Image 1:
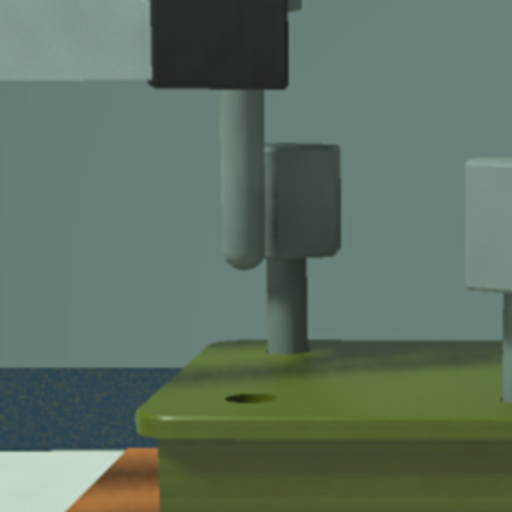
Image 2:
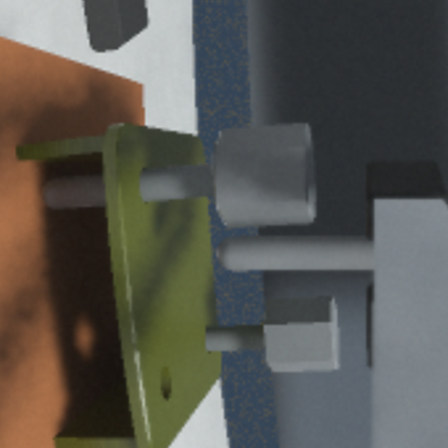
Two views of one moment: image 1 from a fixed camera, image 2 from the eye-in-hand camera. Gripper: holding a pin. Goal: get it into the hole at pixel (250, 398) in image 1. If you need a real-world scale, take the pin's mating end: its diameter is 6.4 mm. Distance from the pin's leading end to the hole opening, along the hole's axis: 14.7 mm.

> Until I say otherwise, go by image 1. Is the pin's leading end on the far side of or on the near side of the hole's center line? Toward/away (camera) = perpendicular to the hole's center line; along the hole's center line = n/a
far side

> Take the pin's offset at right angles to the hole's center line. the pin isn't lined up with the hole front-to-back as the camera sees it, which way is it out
back, away from the camera

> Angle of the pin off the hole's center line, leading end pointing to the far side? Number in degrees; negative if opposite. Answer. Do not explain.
3.0

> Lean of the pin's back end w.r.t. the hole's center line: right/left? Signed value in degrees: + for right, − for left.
0.5
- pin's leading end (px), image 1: (244, 269)
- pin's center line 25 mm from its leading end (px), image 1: (242, 103)
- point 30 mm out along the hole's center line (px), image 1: (246, 179)
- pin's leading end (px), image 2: (217, 253)
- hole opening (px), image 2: (166, 383)
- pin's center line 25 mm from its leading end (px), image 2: (349, 252)
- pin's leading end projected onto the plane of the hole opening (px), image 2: (143, 258)
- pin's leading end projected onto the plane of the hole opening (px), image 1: (246, 365)

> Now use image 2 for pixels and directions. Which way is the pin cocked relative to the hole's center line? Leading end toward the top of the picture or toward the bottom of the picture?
up

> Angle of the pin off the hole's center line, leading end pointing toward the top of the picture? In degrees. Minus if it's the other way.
2.6

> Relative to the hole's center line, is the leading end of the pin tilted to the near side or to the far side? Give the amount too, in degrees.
near side, 1.5 degrees

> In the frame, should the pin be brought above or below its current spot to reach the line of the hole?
Below
